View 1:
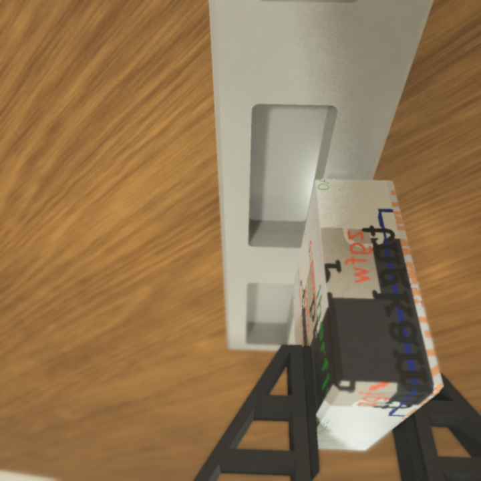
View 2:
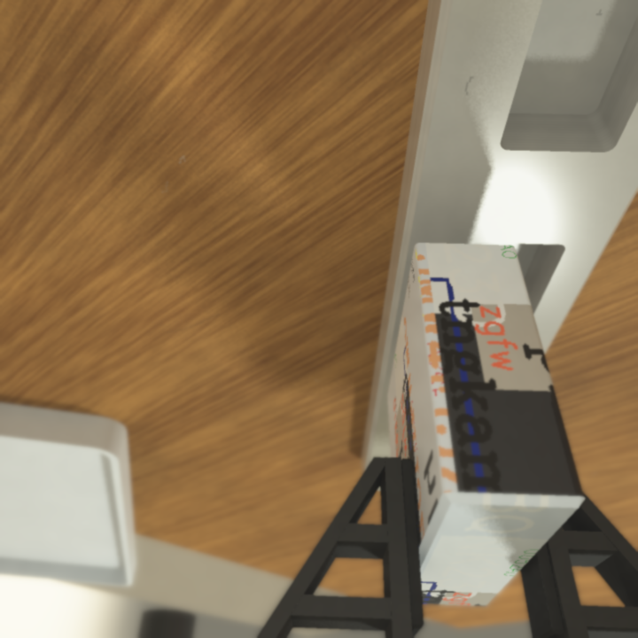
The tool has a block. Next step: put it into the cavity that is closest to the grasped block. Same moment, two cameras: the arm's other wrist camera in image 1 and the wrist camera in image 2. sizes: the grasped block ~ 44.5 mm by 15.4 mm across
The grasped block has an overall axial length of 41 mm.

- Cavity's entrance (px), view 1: (285, 189)
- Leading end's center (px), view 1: (333, 242)
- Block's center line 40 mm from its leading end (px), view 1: (354, 418)
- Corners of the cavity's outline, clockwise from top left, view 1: (251, 103), (338, 105), (308, 248), (248, 246)
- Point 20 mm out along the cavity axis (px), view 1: (288, 257)
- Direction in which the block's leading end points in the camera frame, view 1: [0.03, -0.81, 0.59]
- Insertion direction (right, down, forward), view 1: [0.03, -0.79, 0.62]
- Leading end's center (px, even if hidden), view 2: (440, 330)
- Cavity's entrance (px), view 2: (487, 323)
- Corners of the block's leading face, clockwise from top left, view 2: (419, 242), (508, 245), (455, 394), (391, 392)
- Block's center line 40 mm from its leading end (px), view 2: (470, 555)
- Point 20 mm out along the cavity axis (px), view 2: (504, 409)
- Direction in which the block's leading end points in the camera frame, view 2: [0.03, -0.77, 0.64]
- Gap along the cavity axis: 9 mm
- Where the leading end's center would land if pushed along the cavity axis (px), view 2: (435, 294)
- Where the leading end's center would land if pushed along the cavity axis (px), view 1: (330, 215)
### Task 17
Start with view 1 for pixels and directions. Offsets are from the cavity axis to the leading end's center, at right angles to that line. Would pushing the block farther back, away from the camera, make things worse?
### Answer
Yes
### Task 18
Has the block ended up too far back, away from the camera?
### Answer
Yes
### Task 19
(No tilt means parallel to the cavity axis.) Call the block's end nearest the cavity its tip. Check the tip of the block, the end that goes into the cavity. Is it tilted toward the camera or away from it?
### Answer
Toward the camera
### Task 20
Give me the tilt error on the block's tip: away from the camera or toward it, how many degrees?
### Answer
Toward the camera, 2°
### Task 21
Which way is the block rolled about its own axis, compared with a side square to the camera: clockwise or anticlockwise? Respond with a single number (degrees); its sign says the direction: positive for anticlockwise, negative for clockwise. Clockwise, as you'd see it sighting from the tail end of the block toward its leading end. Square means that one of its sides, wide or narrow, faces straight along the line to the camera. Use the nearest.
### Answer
-14
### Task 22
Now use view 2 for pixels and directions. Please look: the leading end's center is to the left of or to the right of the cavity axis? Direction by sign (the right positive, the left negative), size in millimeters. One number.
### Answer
-9
